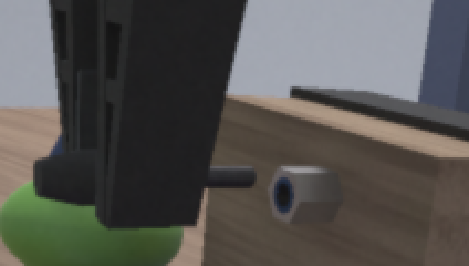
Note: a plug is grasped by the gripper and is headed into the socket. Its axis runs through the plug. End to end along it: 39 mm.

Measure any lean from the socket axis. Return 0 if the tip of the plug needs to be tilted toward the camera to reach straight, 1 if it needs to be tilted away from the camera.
1

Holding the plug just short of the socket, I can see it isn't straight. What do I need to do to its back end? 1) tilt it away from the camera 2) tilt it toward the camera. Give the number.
2

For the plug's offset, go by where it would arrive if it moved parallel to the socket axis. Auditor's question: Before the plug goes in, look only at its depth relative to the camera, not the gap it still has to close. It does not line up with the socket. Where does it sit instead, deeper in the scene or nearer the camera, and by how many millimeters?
Deeper in the scene, 2.1 mm

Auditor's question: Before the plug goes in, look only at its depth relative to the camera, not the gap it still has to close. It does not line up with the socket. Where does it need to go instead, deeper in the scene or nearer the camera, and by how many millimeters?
Nearer the camera, 2.1 mm

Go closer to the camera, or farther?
Closer.

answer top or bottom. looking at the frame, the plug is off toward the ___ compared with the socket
top
